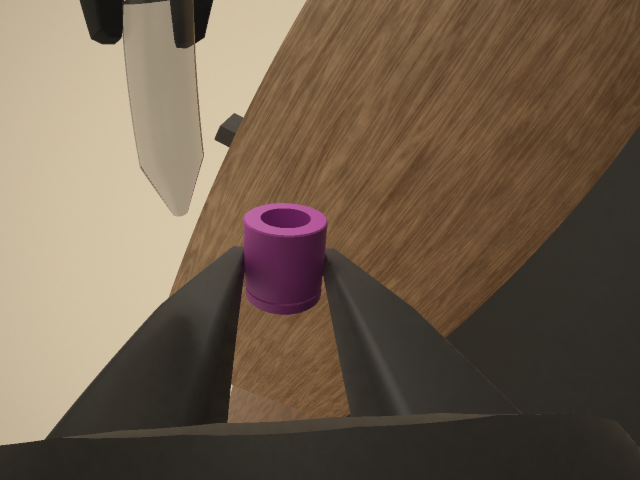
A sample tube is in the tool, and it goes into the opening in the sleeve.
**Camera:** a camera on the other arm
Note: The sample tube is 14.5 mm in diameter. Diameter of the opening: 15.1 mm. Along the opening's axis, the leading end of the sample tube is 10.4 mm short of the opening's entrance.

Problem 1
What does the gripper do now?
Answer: Swing the sample tube's tail end 4° to the right and 5° away from the viewer, pivoting on its leading end. Move the sample tube 28 mm to the right and 20 mm away from the viewer. Then push it straight in.
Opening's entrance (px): [285, 217]
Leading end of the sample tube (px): [180, 212]
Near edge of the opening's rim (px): [289, 228]
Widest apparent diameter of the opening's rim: 50 px
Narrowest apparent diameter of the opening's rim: 20 px
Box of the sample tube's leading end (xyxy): [172, 209, 187, 216]
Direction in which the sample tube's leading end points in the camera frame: [-0.02, 0.84, 0.54]
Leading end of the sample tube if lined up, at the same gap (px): [287, 184]
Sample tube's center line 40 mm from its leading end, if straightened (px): [177, 34]
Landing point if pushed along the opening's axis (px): [184, 252]
